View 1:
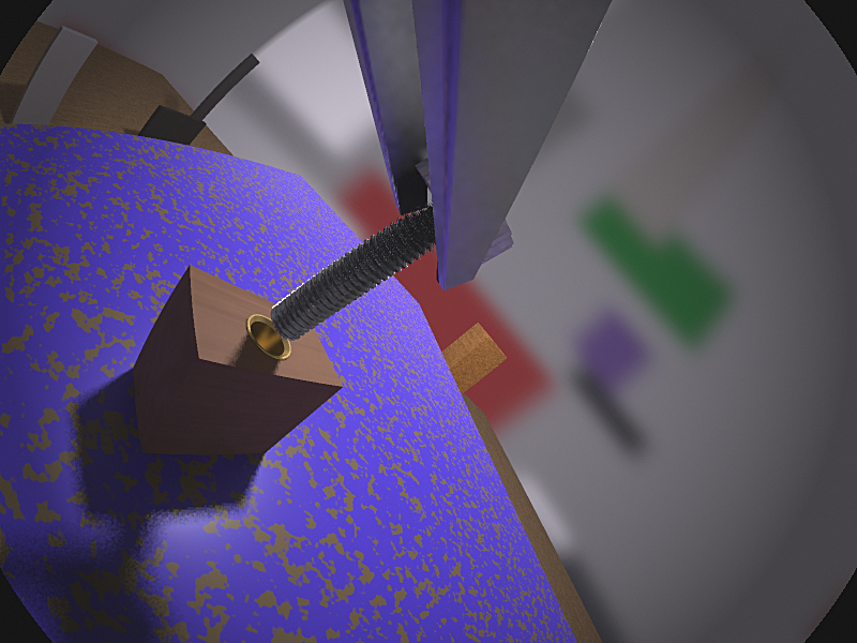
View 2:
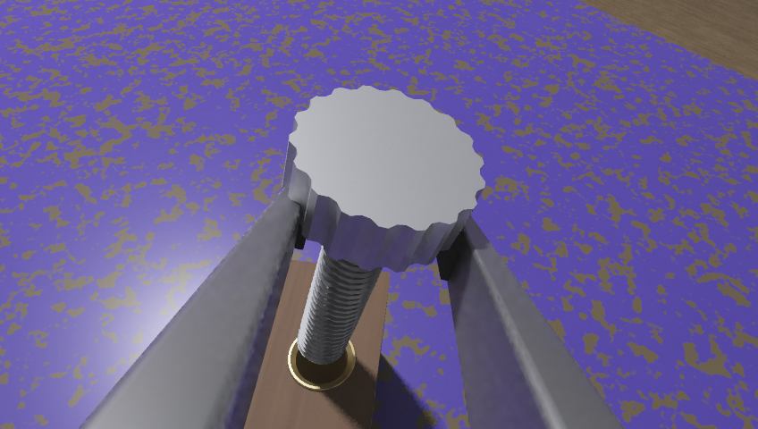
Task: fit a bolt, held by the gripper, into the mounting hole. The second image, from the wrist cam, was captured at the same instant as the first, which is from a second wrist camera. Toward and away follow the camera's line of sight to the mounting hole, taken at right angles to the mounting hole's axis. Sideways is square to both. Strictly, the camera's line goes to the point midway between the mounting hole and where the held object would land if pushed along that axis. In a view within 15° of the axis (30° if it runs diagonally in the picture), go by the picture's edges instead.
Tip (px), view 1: [284, 323]
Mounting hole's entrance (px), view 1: [270, 335]
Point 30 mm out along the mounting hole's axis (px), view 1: [309, 294]
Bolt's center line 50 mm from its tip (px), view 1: [367, 265]
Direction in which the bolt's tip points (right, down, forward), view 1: [-0.85, 0.49, 0.20]
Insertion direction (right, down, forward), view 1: [-0.76, 0.64, 0.12]
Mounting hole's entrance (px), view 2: [321, 356]
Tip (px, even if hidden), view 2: [321, 341]
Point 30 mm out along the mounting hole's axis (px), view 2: [318, 319]
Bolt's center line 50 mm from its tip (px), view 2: [346, 273]
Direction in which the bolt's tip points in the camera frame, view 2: [-0.24, 0.61, 0.76]
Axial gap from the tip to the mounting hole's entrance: 10.0 mm
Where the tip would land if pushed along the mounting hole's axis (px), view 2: [322, 353]
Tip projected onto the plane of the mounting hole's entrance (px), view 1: [272, 336]
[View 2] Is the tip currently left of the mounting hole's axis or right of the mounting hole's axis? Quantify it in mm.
Right, 0.5 mm
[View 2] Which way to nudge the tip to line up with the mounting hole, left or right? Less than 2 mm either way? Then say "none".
none
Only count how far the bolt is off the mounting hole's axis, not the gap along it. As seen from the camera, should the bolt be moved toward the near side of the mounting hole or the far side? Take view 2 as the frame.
near
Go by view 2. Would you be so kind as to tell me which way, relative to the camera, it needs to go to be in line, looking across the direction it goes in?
Toward the camera
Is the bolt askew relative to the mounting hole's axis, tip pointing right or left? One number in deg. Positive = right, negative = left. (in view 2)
-11
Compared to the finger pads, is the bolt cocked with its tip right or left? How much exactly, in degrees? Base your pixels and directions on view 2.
Left, 1°
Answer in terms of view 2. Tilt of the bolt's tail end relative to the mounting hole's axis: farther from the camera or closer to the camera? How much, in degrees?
Closer, 3°
